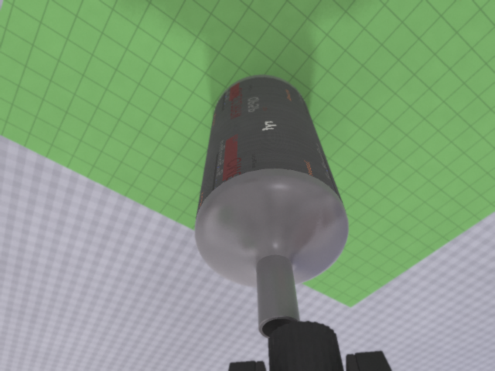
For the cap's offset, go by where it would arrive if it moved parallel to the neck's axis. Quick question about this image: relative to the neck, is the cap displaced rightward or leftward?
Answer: It's displaced rightward.
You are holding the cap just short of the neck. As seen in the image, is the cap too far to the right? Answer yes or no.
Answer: Yes
